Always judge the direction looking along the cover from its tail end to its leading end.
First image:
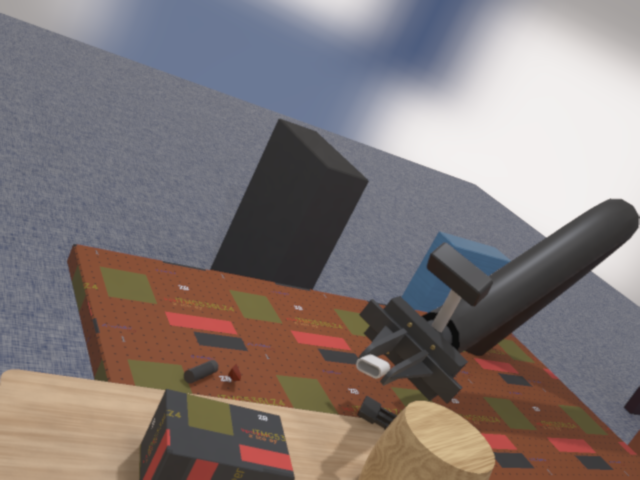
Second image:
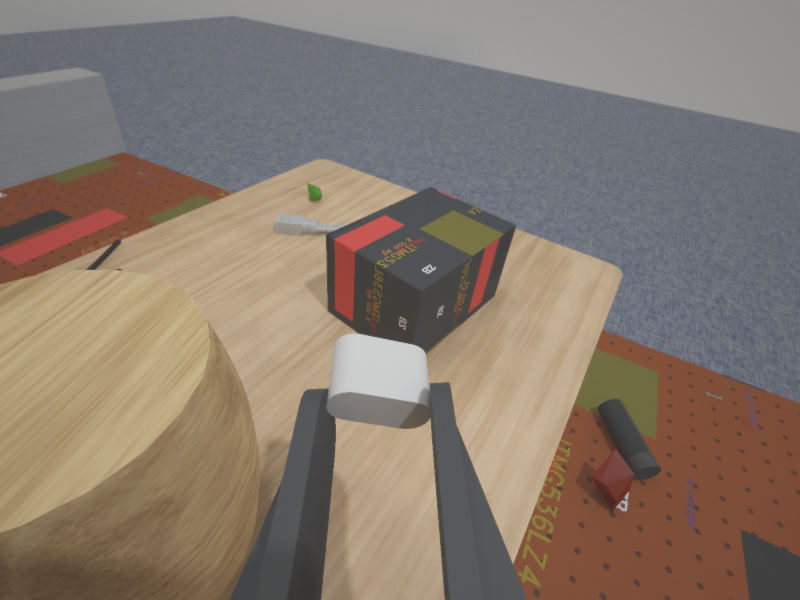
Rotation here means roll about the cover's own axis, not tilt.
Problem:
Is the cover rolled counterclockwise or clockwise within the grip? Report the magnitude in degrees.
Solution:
clockwise, 21°
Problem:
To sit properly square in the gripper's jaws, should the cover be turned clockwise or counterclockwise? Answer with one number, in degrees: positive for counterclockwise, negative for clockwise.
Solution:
21
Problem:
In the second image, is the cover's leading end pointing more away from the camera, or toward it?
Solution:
away
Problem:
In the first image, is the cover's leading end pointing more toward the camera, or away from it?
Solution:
toward
